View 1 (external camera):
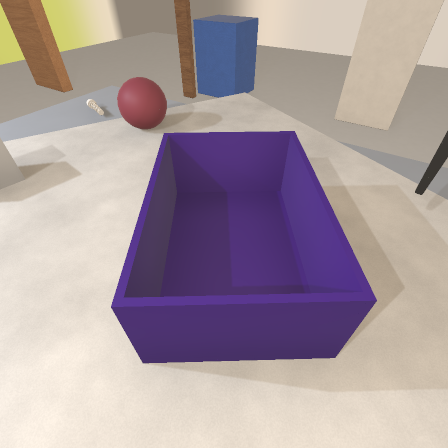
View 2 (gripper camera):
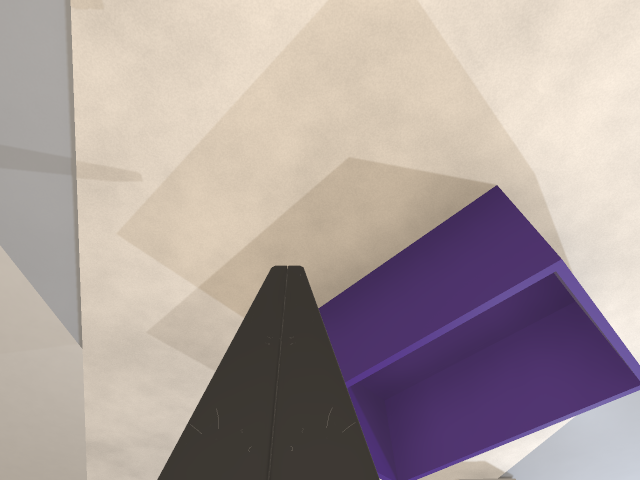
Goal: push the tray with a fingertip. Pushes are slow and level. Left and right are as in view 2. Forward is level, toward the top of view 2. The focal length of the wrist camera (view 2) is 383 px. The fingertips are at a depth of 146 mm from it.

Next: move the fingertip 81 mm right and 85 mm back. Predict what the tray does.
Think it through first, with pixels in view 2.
The push goes from (287, 269) to (454, 397).
In view 2, it goes mostly right.
The center of mass is at (437, 344). Projected to the push's height, it's at (454, 395).
The push's line passes through the center of mass.
Pushing right, through the center of mass, slides it with almost no turn.
Answer: It slides along with almost no turn.
